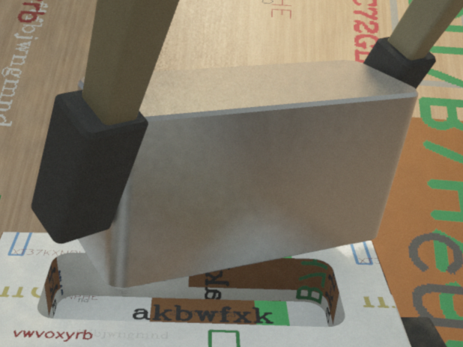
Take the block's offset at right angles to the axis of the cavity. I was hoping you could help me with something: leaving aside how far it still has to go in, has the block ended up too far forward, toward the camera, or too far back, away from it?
back
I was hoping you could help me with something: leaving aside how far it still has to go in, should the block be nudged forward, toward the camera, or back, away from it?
forward
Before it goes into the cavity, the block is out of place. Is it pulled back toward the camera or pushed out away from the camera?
Pushed out
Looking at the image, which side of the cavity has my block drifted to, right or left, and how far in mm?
Right, 7 mm
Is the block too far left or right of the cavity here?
right
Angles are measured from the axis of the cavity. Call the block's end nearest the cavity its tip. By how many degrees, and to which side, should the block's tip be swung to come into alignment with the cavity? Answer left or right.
4 degrees, right
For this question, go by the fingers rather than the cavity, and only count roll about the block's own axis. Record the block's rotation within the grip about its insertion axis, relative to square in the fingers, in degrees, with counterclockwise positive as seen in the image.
-15°
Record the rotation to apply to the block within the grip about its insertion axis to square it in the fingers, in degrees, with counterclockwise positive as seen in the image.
+15°
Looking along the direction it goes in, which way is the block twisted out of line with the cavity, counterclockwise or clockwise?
It's twisted 27° counterclockwise out of line.
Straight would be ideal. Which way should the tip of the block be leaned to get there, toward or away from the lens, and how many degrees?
Away from the lens, 4°
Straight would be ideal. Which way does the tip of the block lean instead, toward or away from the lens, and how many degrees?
Toward the lens, 4°
